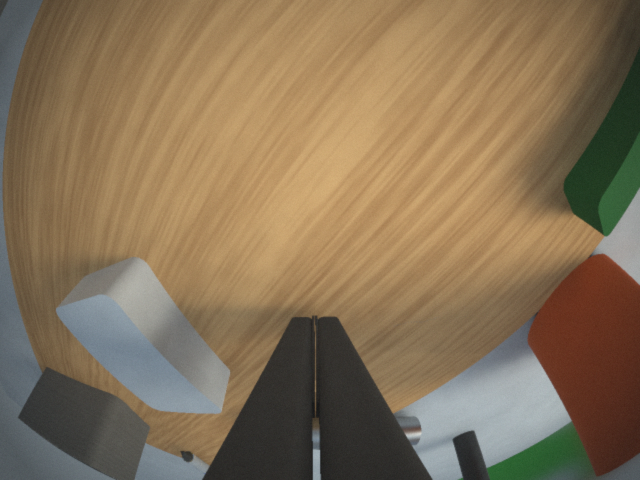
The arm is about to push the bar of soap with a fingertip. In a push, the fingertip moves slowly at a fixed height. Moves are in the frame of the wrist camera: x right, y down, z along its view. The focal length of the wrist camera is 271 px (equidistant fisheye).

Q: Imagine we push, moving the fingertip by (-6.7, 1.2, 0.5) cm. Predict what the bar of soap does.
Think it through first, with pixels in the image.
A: The push goes from (314, 326) to (163, 337).
In the image, it goes mostly left.
The center of mass is at (144, 349). Projected to the push's height, it's at (149, 341).
The push's line passes through the center of mass.
Pushing left, through the center of mass, slides it with almost no turn.
Answer: It slides along with almost no turn.
